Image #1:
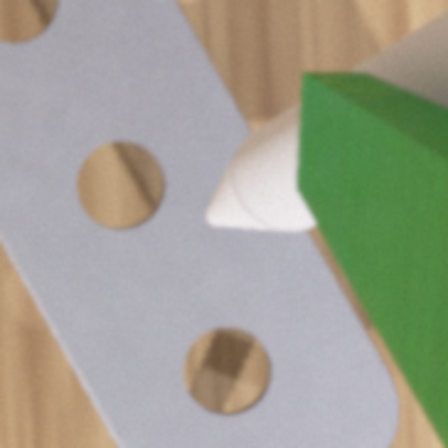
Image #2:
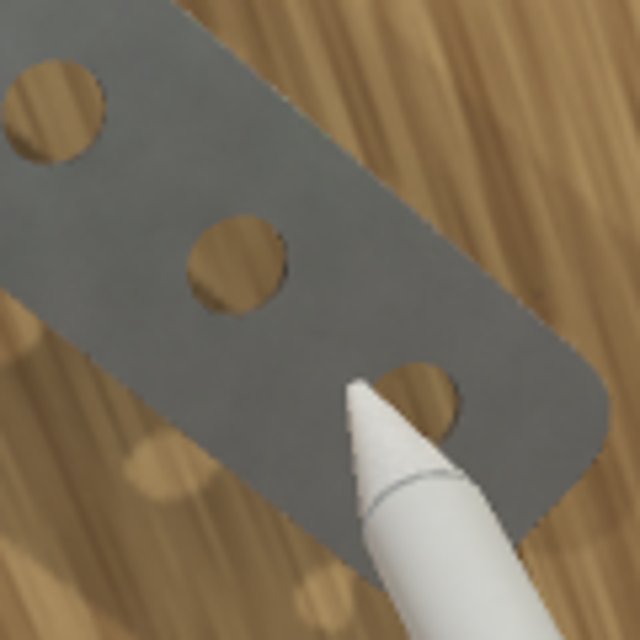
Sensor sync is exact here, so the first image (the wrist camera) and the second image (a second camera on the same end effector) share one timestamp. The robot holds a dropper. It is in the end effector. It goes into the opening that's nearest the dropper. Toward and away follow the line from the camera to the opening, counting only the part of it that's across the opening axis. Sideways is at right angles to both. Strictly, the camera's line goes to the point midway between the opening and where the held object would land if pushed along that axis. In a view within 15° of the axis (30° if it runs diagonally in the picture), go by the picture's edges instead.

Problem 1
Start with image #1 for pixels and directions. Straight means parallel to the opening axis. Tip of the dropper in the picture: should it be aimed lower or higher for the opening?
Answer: higher
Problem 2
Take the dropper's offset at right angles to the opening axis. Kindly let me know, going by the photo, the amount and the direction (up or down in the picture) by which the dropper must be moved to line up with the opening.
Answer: Down, 2.2 mm
